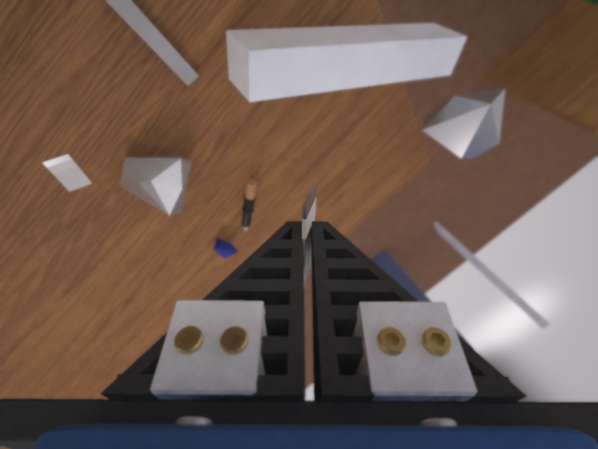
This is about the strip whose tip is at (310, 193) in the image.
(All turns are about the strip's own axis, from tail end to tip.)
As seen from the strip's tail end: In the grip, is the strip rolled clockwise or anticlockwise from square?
Anticlockwise
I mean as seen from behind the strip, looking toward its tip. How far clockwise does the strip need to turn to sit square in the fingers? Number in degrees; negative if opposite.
+12
